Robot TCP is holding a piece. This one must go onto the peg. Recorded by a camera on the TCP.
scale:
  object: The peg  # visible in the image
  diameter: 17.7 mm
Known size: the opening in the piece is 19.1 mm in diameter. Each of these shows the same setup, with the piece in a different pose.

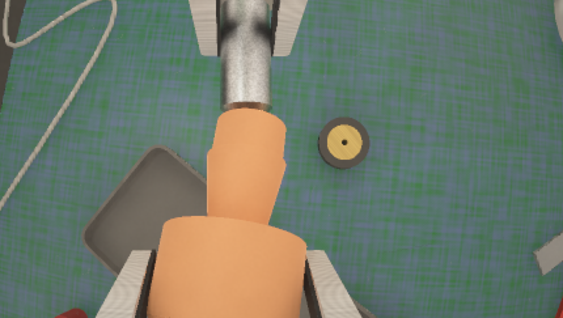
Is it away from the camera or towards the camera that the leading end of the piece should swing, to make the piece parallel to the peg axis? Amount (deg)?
16° towards

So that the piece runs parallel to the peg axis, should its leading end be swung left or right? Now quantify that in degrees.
8° left
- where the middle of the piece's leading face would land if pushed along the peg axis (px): (251, 112)
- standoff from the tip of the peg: 4.6 mm

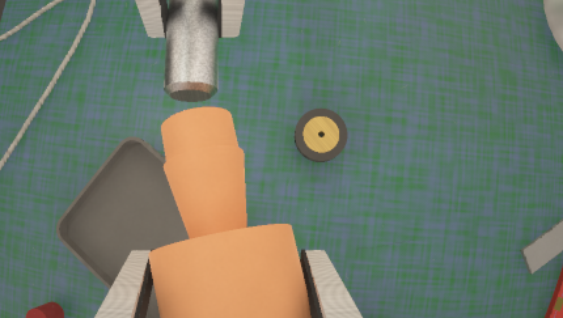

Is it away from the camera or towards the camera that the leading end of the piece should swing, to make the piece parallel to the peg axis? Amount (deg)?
9° towards

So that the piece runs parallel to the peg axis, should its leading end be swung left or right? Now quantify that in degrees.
11° right
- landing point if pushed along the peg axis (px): (196, 94)
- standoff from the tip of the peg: 9.1 mm

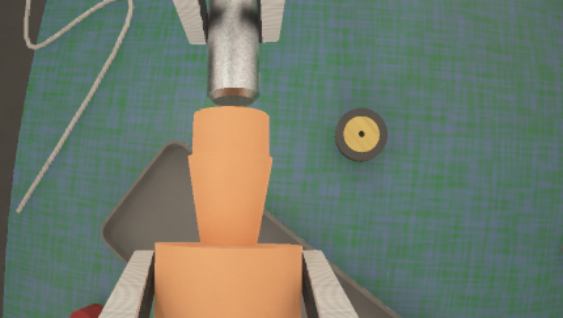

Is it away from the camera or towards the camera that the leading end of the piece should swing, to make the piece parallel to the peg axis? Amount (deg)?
0°

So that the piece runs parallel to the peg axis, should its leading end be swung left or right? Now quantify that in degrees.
1° left
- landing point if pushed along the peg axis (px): (231, 91)
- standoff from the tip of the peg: 7.9 mm

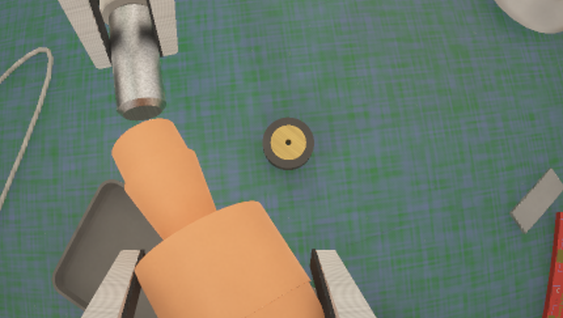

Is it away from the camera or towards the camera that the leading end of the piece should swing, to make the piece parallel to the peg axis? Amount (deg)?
12° towards

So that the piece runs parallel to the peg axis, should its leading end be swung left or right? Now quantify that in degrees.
18° right
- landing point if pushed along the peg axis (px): (138, 107)
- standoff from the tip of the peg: 12.1 mm

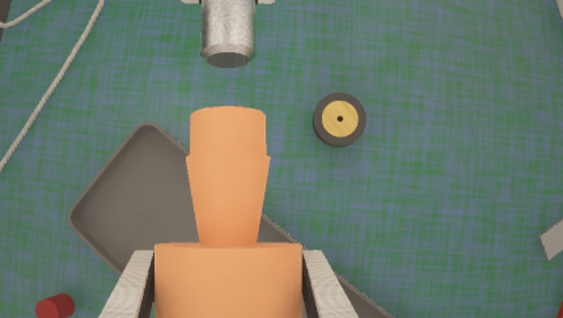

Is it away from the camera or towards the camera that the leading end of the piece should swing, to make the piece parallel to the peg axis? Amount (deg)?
0°

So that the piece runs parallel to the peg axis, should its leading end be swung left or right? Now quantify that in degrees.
0°
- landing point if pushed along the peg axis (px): (228, 60)
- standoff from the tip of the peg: 18.0 mm

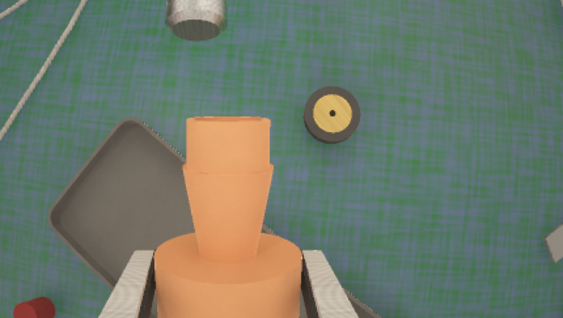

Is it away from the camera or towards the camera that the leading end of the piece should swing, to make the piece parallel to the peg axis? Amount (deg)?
19° away

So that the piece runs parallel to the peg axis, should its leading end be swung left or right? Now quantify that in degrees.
1° right
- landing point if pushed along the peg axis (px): (228, 36)
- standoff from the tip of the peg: 24.8 mm

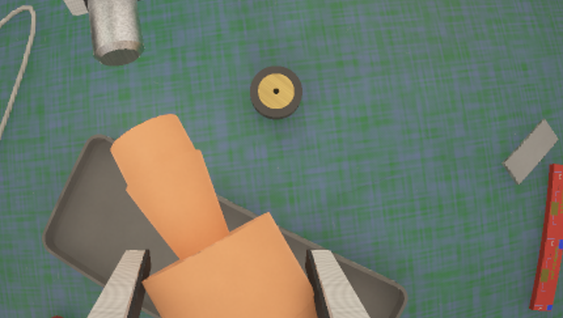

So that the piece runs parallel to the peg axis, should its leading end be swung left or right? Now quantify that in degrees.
16° right
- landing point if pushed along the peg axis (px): (128, 46)
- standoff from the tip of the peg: 29.4 mm

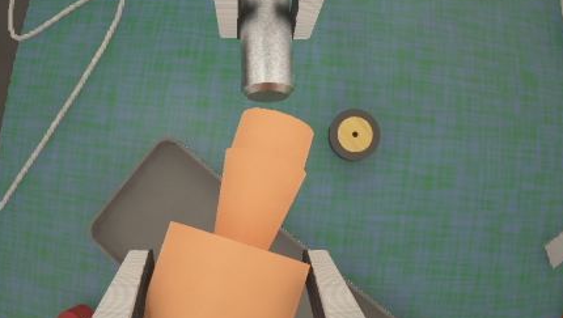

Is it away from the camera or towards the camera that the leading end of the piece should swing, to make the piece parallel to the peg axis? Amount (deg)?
5° towards

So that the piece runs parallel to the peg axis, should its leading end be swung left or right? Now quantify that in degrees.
18° left
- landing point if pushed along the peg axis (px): (277, 90)
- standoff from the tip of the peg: 10.8 mm
